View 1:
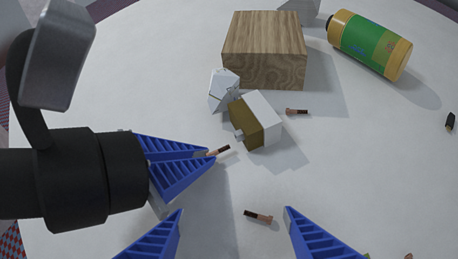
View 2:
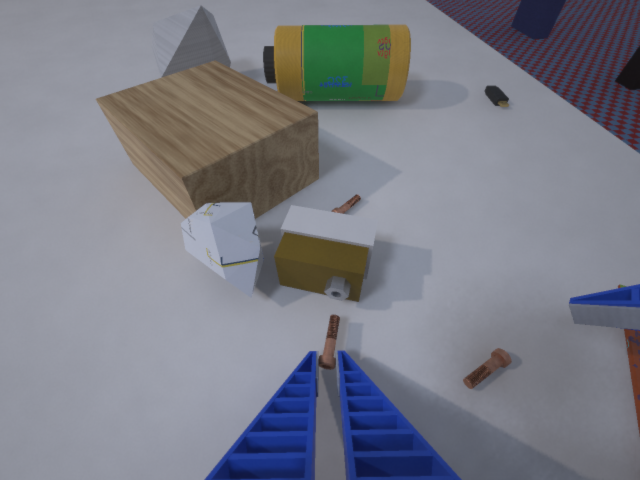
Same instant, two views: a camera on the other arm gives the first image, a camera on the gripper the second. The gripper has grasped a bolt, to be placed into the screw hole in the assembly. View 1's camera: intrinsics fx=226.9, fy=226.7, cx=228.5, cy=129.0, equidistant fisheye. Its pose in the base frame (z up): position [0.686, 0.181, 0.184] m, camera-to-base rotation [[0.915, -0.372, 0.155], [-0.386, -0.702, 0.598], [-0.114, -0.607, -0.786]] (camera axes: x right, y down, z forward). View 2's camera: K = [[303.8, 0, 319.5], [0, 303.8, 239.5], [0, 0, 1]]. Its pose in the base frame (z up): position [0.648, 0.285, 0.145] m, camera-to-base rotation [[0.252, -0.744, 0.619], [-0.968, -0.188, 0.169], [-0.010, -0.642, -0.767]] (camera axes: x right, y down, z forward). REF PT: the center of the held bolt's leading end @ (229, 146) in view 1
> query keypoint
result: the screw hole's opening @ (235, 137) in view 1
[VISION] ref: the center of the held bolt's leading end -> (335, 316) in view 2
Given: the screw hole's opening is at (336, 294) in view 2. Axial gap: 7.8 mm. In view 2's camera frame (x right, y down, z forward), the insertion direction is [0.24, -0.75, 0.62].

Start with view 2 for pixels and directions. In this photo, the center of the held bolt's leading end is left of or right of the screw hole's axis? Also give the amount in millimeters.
right, 2.0 mm
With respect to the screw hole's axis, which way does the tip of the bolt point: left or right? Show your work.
Tip at (335, 316)
20 mm back along its center line: (327, 358)
If it were straight, that would be at (325, 357)
The difference has a component of 2.3 px right
At about 2.29 px/mm, that's 2.3 / 2.29 = 1.0 mm
Its rear end leans asin(1.0 / 20) = 3° that way, so its tip points left
So: left
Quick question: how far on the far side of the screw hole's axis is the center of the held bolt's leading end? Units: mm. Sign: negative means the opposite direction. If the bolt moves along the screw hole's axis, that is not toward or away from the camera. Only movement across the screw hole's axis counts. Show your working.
View 2: tip at (335, 316), screw hole at (336, 294)
View 1: tip at (229, 146), screw hole at (235, 137)
Let g be the gap along the axis, d the offset away from view 2's camera, and s the offset to the right in view 2
s ≈ 2.0 mm
In view 2 it looks 10.4 mm out along the axis: 0.87 g + 0.49 d = 10.4
In view 1 it looks 5.5 mm across the axis (down is positive): 0.5 d + 0.87 s = 5.5
Solving: g = 7.7 mm, d = 7.5 mm
So: +7.5
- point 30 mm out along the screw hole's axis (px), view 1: (205, 150)
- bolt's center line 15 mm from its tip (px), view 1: (215, 153)
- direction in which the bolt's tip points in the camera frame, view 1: [0.89, -0.41, 0.20]
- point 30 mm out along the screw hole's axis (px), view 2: (321, 355)
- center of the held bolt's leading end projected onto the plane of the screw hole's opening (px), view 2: (338, 302)
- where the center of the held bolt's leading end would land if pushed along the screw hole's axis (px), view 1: (237, 142)
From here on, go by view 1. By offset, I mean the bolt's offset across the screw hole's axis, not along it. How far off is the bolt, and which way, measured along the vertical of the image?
5.4 mm toward the bottom
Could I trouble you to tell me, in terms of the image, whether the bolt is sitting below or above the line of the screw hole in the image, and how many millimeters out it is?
Below, 5.4 mm
